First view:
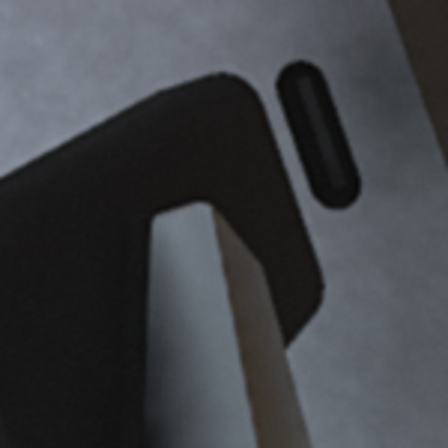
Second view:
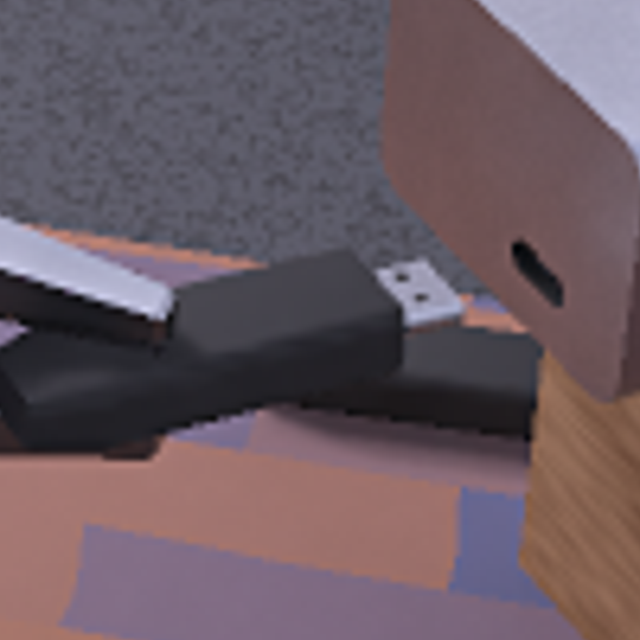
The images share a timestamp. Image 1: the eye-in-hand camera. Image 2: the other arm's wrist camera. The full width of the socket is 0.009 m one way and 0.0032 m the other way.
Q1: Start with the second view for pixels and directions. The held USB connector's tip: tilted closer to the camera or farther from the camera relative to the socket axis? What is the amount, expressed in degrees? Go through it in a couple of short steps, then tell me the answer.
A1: If it were straight, the held USB connector would be seen about 64° from end-on
It's seen about 64° from end-on
Its back end leans 64 - 64 = 0°
=> 0 deg
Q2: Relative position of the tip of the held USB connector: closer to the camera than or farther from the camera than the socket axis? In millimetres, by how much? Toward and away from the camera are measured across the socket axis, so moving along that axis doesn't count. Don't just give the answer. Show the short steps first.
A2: The second view: tip at (443, 290), socket at (537, 273)
The first view: tip at (266, 174), socket at (318, 135)
Let g be the gap along the axis, d the offset away from the second view's camera, and s the offset downward in the second view
s ≈ -0.6 mm
In the second view it looks 8.3 mm out along the axis: 0.89 g + 0.46 d = 8.3
In the first view it looks -0.2 mm across the axis (down is positive): 0.96 d - 0.29 s = -0.2
Solving: g = 9.5 mm, d = -0.4 mm
=> closer, 0.4 mm
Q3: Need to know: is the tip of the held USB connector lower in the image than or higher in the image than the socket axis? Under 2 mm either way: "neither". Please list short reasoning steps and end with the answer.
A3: Tip at (443, 290), socket at (537, 273)
Gap along the axis ≈ 9.6 mm
Pushed straight in, it lands at (538, 266)
Its miss has a component of 6.2 px up in the image
Scale that way ≈ 11.3 px/mm
Offset = 6.2 / 11.3 = 0.5 mm
=> neither
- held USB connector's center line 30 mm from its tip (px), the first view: (66, 339)
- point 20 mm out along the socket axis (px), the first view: (223, 217)
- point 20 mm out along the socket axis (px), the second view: (337, 323)
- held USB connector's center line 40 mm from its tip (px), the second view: (28, 395)
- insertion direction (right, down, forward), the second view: [0.92, -0.23, 0.31]
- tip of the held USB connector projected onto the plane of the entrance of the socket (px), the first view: (307, 139)
